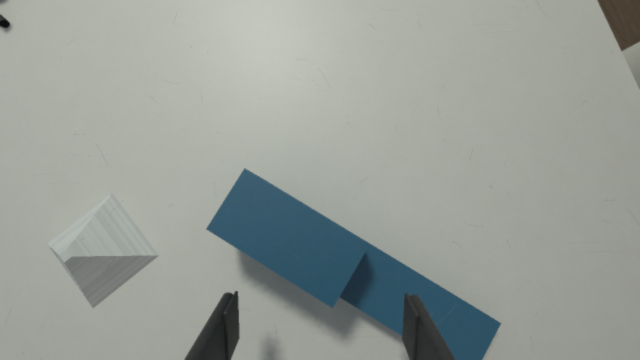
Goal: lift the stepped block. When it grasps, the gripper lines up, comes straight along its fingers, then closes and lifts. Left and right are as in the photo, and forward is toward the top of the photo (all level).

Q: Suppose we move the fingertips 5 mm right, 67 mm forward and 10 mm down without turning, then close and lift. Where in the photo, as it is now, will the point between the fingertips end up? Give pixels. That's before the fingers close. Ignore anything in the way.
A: (329, 174)

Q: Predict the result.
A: A finger hits the stepped block on the way in.
